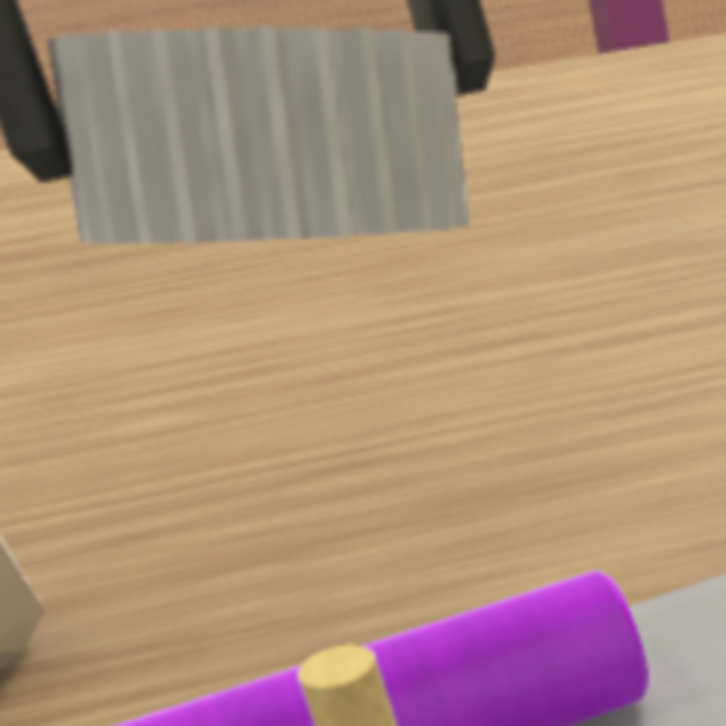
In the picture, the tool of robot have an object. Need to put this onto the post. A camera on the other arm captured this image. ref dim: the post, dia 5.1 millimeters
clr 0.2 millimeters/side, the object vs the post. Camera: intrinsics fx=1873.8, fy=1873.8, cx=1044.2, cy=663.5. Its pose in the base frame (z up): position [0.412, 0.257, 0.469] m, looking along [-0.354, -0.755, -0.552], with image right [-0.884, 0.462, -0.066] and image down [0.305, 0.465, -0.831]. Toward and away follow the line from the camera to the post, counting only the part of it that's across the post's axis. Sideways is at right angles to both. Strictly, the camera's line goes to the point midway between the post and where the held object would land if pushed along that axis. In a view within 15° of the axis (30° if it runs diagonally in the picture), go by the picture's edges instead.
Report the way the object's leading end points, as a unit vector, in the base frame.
[0.17, 0.26, -0.95]

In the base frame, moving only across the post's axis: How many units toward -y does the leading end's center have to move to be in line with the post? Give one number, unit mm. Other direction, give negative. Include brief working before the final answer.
Move to the right ≈ -4.9 mm, along [-1.00, 0.04, 0.00]
Move away from the viewer ≈ -7.9 mm, along [-0.04, -1.00, 0.00]
y: -4.9 × 0.04 + -7.9 × -1.0 = 7.7 mm
Answer: -7.7

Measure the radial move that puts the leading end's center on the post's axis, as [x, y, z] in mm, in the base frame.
[5.2, 7.7, 0.0]

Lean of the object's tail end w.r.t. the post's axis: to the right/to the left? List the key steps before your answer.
Leading end at (281, 233)
10 mm back along its center line: (259, 69)
If it were straight, that would be at (234, 76)
The difference has a component of 27.6 px to the right
At about 17.02 px/mm, that's 27.6 / 17.02 = 1.6 mm
Its tail end leans asin(1.6 / 10) = 9° that way, so its leading end points to the left
Answer: Right

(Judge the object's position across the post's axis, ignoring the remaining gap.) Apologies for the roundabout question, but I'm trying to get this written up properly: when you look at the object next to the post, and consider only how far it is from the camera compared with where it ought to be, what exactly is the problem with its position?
It's too far from the camera

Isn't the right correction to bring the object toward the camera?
Yes

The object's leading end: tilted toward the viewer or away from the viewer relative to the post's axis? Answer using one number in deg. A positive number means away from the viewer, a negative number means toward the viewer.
-15

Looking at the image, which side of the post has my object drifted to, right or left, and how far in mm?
Right, 4.9 mm

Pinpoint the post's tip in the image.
(336, 665)

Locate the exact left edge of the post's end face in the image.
(297, 676)

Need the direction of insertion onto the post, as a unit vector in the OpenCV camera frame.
[0.07, 0.83, 0.55]

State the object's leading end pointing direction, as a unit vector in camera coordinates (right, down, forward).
[0.03, 0.96, 0.27]

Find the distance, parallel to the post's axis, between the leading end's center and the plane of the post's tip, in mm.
27.2 mm

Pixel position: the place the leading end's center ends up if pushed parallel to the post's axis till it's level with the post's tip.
(390, 594)
